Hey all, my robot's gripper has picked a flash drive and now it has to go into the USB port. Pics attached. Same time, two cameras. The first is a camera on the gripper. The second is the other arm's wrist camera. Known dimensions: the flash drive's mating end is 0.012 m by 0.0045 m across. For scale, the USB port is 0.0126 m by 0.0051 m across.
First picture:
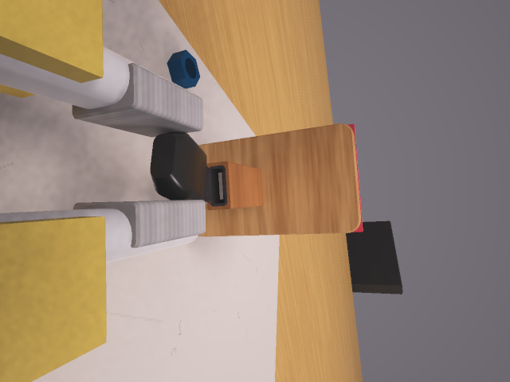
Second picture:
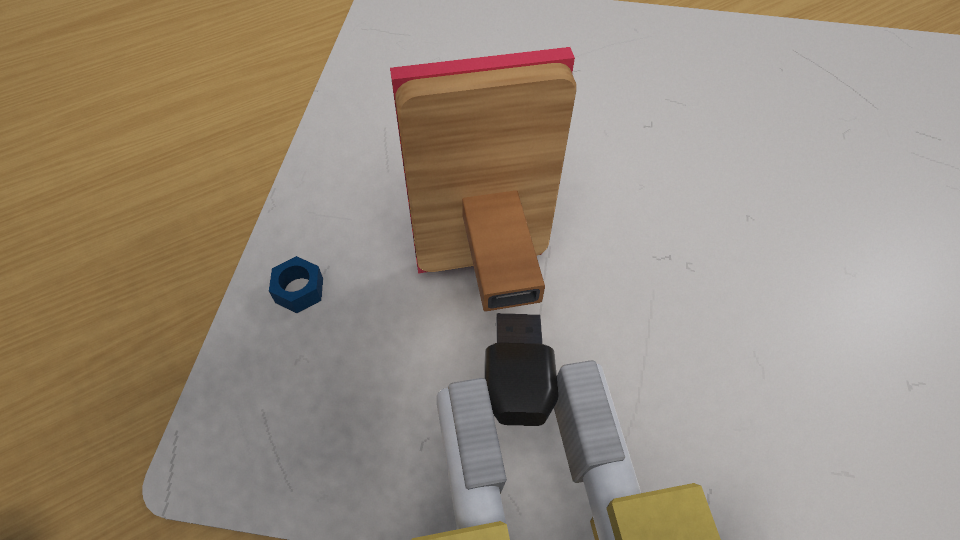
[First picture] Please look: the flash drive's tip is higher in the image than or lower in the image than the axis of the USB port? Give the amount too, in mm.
lower, 0.5 mm
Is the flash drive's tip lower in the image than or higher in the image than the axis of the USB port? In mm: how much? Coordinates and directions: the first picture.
lower, 0.5 mm
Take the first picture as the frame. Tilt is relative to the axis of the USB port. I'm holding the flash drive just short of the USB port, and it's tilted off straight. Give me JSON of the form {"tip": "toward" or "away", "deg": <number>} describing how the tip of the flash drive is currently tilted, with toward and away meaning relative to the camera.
{"tip": "away", "deg": 11}
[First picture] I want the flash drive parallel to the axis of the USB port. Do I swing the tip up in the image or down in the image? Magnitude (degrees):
up, 13 deg
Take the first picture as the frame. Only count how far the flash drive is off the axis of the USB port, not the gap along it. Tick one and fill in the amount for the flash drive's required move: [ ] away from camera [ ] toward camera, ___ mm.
Toward camera, 2.5 mm
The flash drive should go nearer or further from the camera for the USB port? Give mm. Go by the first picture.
Nearer, 2.5 mm.
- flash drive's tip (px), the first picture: (204, 186)
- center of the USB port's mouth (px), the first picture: (217, 185)
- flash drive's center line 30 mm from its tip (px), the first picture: (165, 157)
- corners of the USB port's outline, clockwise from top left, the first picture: (210, 169), (222, 167), (225, 203), (212, 204)
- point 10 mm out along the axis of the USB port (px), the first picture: (202, 184)
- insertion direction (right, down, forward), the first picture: [0.36, 0.02, 0.93]
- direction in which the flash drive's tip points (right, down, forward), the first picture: [0.16, 0.23, 0.96]
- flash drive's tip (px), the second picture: (517, 318)
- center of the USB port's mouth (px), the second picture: (513, 298)
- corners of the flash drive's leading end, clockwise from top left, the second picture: (496, 312), (540, 313), (538, 324), (495, 323)
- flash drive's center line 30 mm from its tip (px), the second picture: (521, 413)
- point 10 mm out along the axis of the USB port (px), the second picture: (522, 330)
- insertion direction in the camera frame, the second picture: [-0.19, -0.83, 0.53]
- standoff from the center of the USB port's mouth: 5.0 mm
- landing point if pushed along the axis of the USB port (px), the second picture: (514, 303)
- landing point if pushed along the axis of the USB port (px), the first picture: (211, 187)
